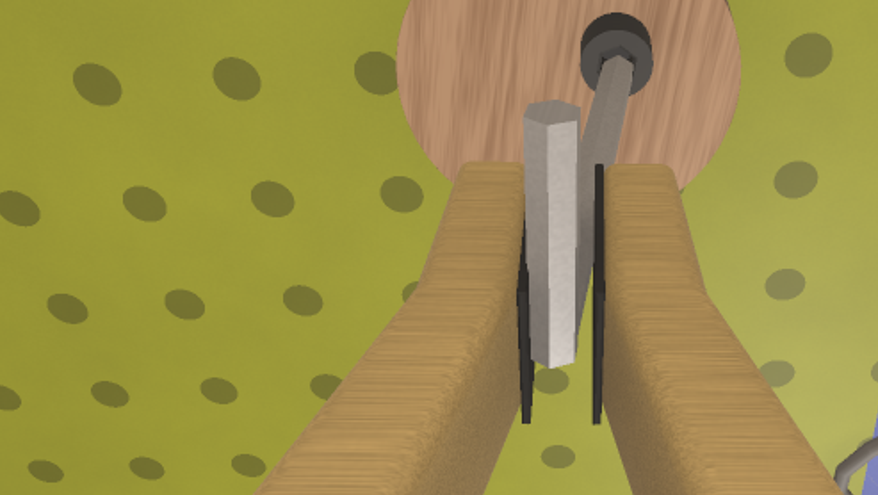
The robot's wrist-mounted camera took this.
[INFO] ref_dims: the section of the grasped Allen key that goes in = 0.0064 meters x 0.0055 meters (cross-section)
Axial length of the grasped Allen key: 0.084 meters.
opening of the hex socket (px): (616, 65)
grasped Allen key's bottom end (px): (618, 70)
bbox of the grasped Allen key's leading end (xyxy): [603, 55, 633, 85]
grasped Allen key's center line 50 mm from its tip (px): (585, 202)
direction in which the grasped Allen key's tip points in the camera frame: [0.12, -0.57, 0.81]
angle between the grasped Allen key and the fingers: 7 deg
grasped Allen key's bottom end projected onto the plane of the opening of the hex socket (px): (617, 61)
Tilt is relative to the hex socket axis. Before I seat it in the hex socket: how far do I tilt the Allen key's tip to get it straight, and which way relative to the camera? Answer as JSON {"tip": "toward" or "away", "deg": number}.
{"tip": "toward", "deg": 3}
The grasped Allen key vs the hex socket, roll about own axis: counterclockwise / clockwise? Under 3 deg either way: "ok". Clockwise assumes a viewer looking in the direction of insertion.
counterclockwise
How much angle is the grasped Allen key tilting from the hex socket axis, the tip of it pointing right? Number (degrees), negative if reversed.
6
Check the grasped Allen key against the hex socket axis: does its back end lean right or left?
left
